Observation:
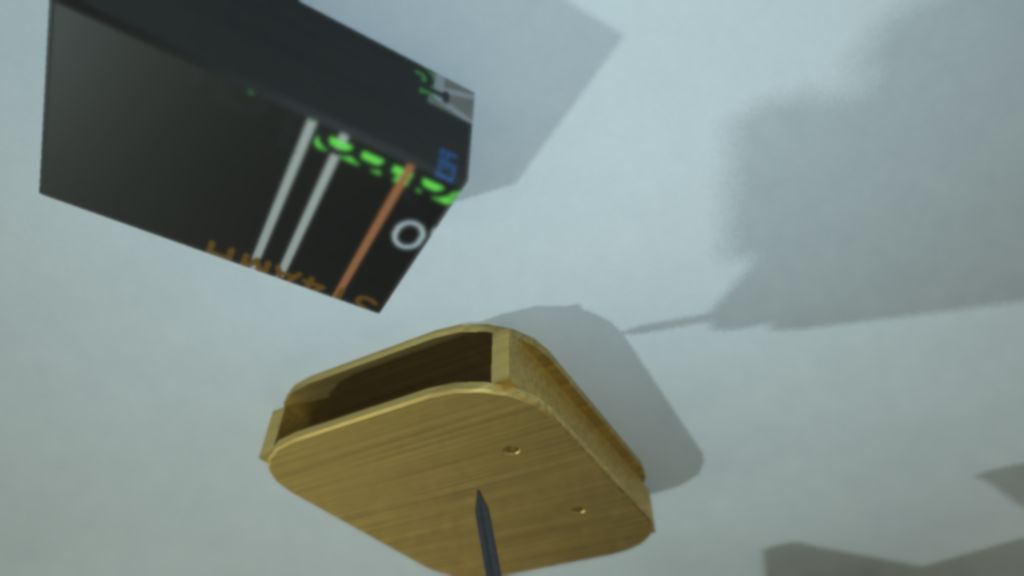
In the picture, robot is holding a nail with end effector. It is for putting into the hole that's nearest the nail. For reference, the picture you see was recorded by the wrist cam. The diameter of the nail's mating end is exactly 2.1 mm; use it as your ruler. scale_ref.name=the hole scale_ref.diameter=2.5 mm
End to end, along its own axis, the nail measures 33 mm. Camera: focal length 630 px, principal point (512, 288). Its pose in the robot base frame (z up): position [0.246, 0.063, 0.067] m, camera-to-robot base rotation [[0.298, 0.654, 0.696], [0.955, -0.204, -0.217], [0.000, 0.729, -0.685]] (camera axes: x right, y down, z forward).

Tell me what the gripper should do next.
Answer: Swing the nail's tail end 12° left, pivoting on its tip. Shift the nail 5.0 mm right and 6.8 mm away from the camera. Then push it straight in.

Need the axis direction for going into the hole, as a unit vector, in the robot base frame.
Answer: [0.00, 0.00, -1.00]

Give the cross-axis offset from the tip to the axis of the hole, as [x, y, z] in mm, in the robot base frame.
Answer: [8.0, 2.6, 0.0]

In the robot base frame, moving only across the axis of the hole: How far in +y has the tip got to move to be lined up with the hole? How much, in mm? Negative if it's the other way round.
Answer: +2.6

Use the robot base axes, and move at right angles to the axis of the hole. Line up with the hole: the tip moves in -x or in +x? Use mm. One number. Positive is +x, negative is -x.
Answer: +8.0
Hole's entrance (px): (511, 450)
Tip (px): (478, 489)
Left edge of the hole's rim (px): (504, 450)
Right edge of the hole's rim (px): (519, 450)
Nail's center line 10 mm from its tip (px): (490, 558)
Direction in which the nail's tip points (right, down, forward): [-0.20, -0.71, 0.67]
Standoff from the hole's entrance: 10.1 mm
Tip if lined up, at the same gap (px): (511, 509)
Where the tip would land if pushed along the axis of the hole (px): (480, 428)
